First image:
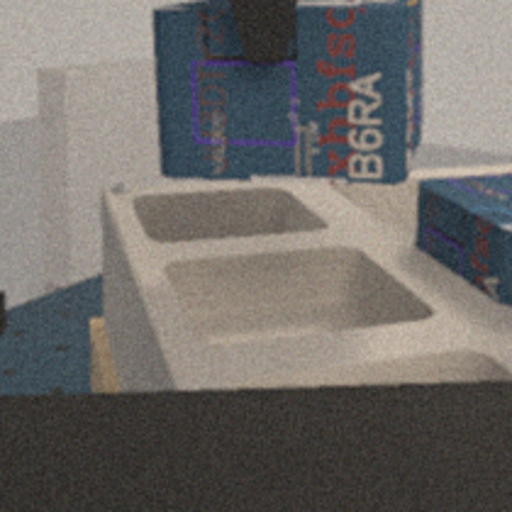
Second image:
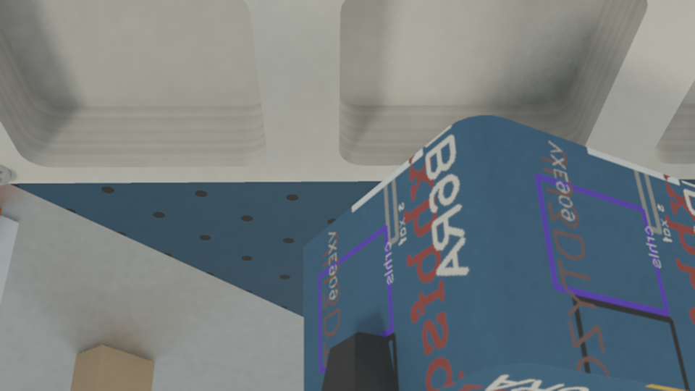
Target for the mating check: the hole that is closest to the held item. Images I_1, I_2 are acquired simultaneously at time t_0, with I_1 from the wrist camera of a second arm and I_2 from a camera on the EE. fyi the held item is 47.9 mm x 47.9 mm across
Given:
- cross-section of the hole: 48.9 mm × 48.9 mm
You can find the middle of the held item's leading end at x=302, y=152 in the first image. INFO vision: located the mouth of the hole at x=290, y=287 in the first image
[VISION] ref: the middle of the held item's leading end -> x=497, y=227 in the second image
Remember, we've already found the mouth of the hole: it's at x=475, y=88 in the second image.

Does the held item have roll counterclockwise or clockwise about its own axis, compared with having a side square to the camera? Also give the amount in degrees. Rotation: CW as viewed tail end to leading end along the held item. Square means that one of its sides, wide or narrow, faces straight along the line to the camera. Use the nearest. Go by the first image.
clockwise, 12°
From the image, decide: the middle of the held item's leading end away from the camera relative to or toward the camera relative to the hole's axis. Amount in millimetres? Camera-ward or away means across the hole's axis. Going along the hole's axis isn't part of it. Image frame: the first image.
away, 0.5 mm
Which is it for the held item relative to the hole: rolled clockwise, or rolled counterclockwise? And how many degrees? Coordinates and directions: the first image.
clockwise, 30°
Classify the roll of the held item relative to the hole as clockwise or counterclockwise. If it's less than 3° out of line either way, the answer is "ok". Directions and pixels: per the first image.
clockwise
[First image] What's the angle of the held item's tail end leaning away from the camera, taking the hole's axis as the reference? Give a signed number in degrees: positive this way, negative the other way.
-1
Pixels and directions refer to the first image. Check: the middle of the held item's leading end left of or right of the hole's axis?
right
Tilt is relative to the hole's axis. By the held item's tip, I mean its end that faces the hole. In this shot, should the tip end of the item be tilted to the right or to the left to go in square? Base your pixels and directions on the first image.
It should be tilted to the left.
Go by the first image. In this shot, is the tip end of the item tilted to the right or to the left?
It's tilted to the right.
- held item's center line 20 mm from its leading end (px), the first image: x=300, y=58
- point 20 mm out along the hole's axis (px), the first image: x=292, y=198
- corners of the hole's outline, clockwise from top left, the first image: x=159, y=262, x=354, y=244, x=444, y=317, x=201, y=347
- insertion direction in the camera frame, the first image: [-0.02, 0.99, 0.17]
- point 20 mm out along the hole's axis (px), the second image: x=488, y=182
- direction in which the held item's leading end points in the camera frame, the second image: [-0.03, -0.87, 0.49]
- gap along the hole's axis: 29.7 mm
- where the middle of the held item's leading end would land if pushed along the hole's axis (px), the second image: x=478, y=81
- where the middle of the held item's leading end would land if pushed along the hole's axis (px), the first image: x=299, y=287
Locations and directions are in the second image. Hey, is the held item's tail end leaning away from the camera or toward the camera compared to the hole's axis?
away
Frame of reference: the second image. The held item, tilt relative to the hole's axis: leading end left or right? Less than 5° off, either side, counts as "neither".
neither
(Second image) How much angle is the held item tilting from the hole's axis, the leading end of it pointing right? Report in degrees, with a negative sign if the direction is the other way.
0
